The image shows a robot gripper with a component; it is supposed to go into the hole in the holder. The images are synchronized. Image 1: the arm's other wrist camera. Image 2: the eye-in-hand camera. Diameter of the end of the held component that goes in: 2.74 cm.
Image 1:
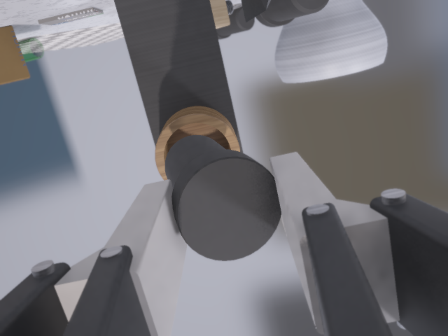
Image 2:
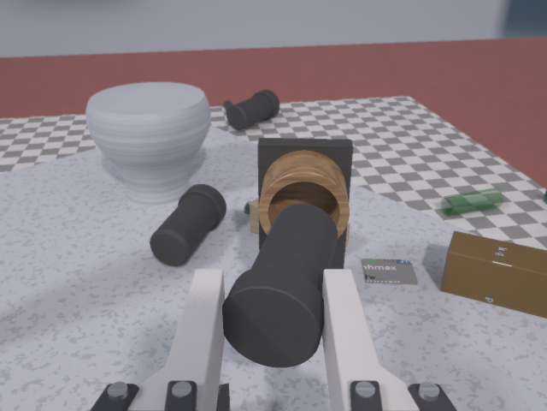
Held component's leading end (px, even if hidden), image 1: (195, 164)
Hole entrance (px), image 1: (197, 156)
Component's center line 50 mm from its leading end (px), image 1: (221, 198)
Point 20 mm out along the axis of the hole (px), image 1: (197, 168)
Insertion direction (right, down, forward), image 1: [-0.05, -0.28, 0.96]
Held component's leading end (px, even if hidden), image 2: (306, 230)
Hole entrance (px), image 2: (303, 214)
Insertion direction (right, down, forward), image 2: [0.05, -0.47, 0.88]
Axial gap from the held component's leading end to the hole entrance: 13.8 mm
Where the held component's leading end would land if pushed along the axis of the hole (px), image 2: (306, 214)
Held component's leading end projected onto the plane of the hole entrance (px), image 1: (195, 156)
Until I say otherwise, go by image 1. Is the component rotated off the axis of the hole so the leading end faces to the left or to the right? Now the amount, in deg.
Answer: Left, 11°
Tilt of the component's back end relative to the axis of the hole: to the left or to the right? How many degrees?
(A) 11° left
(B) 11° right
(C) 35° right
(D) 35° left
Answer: B
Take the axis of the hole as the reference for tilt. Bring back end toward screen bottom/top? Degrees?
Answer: Toward screen bottom, 3°
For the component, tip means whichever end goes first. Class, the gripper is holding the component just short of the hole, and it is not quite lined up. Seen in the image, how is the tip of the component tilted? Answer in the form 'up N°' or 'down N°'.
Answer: down 3°
